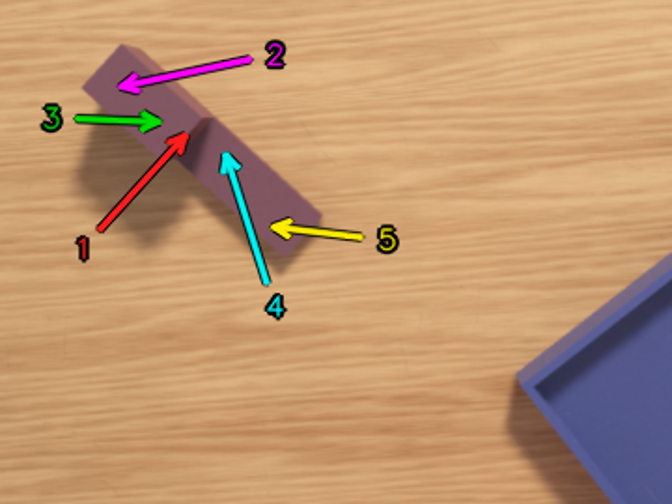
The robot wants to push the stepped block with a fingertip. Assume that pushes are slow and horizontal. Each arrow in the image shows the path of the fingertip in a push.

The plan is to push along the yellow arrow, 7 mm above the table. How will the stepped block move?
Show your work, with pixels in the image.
The push goes from (360, 237) to (274, 227).
In the image, it goes mostly left.
The center of mass is at (174, 123). Projected to the push's height, it's at (178, 122).
The push's line passes below the center of mass.
Pushing left, below the center of mass, turns it clockwise.
Answer: It slides, and turns clockwise by about 10° (seen from above).
